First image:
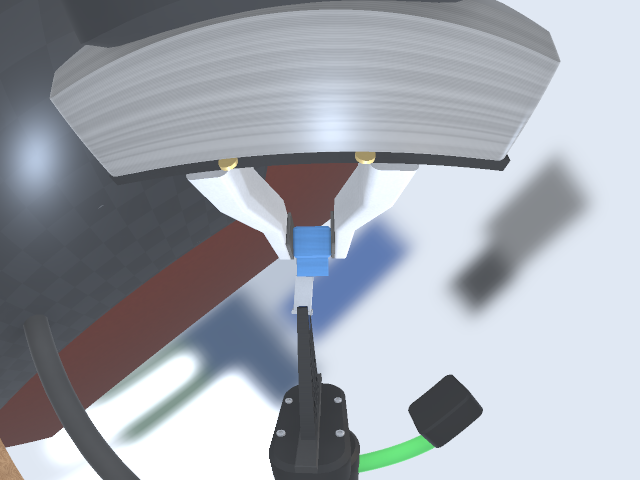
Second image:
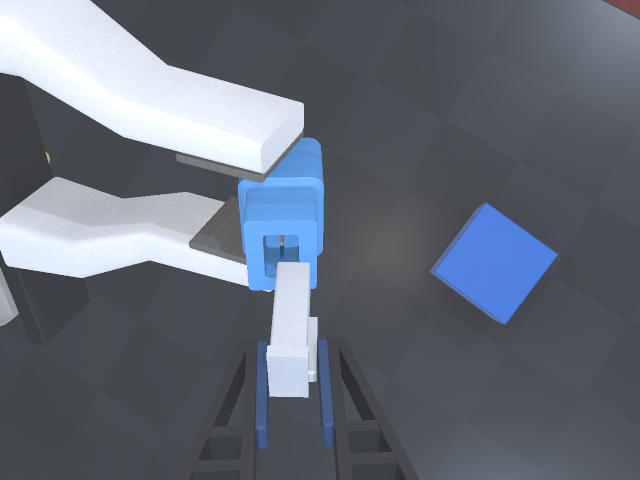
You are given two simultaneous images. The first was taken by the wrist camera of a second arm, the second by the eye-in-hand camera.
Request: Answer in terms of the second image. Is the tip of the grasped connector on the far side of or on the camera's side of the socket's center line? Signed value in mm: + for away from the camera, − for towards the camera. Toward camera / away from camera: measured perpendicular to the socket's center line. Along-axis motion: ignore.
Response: +5
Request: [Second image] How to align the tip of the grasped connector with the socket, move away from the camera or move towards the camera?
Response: Towards
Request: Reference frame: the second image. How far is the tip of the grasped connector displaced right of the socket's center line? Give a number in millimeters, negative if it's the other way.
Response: +2
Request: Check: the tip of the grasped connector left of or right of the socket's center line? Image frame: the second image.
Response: Right
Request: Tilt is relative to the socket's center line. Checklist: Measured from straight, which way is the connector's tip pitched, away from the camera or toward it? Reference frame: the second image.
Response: The tip is pitched 4.9° toward the camera.
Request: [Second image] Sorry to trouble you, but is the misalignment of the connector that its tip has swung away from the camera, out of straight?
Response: No
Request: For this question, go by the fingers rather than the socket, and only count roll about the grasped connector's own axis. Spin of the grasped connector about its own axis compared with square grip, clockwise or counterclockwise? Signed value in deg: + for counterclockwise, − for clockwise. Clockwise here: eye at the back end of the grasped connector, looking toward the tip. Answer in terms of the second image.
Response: +0.2
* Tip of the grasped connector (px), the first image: (304, 275)
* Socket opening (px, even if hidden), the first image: (313, 274)
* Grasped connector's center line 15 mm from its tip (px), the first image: (302, 304)
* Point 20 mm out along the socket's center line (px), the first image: (314, 313)
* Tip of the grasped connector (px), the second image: (294, 279)
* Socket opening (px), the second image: (281, 256)
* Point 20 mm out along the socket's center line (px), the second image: (280, 347)
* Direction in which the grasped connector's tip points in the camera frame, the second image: [0.01, -0.70, 0.72]
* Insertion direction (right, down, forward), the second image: [-0.04, -0.63, 0.77]
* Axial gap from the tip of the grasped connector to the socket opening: 1 mm
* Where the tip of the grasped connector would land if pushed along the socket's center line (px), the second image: (294, 276)
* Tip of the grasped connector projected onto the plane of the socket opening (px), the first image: (304, 274)
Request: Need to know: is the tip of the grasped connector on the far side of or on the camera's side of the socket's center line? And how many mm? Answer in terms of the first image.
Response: Far side, 2 mm
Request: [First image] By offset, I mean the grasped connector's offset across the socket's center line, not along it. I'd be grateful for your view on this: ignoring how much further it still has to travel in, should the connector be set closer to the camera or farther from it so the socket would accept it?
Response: closer
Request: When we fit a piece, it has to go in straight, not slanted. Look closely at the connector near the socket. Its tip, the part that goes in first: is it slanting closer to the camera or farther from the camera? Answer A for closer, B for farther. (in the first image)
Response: B
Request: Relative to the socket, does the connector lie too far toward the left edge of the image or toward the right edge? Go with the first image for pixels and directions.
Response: It lies too far toward the left edge.
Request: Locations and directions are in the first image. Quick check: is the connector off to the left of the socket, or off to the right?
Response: It's off to the left.
